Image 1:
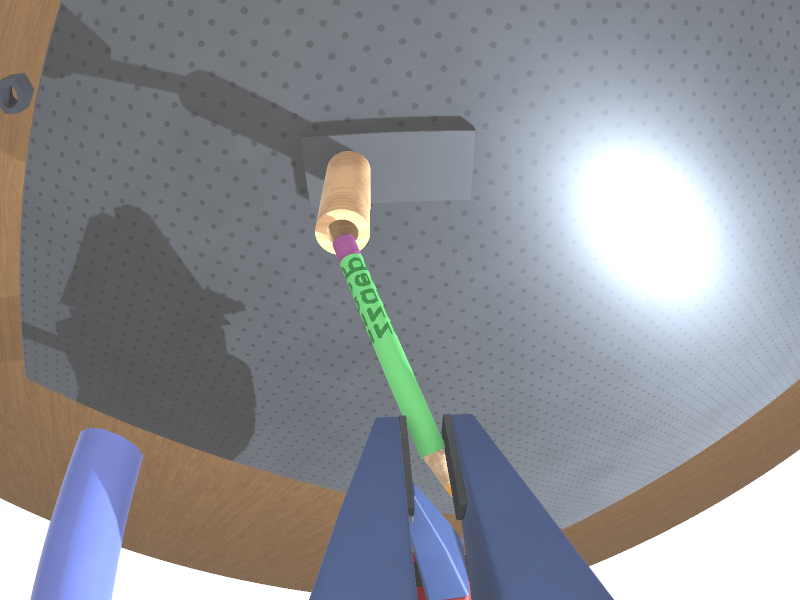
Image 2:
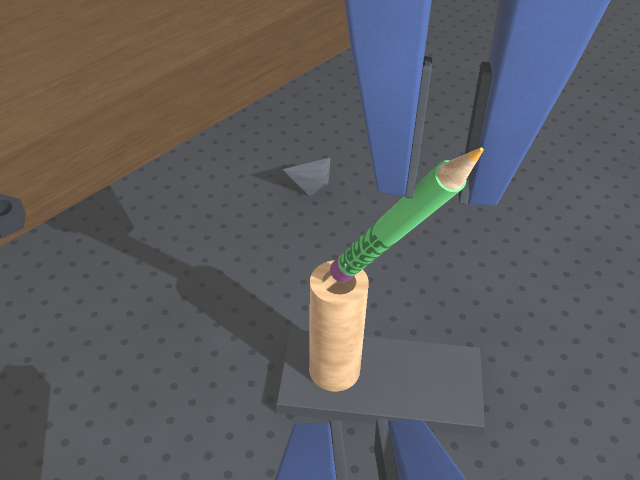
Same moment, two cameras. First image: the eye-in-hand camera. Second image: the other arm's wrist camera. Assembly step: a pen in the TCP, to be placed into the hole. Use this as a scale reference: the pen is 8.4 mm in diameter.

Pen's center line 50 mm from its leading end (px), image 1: (394, 362)
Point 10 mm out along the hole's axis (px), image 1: (341, 248)
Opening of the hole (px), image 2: (339, 281)
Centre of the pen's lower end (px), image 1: (342, 239)
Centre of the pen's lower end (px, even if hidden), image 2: (340, 271)
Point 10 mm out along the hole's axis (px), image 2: (340, 261)
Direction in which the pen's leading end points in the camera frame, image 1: [-0.38, -0.84, 0.39]
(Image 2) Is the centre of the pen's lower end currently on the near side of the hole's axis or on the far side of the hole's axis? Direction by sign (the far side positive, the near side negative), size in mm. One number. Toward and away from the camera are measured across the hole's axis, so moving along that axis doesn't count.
0.3
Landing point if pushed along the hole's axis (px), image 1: (343, 232)
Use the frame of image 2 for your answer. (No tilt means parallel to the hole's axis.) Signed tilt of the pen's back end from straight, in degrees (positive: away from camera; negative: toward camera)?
-24°
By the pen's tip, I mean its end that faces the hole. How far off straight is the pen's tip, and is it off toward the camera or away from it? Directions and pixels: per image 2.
24°, away from the camera
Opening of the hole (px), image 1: (342, 233)
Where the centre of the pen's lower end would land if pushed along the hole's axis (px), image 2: (340, 280)
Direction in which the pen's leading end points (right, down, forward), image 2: [-0.30, 0.32, 0.90]
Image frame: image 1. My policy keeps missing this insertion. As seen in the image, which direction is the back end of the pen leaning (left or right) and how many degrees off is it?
Right, 23 degrees
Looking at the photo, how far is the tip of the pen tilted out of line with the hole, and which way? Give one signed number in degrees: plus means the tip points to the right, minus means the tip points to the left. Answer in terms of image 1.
-23°
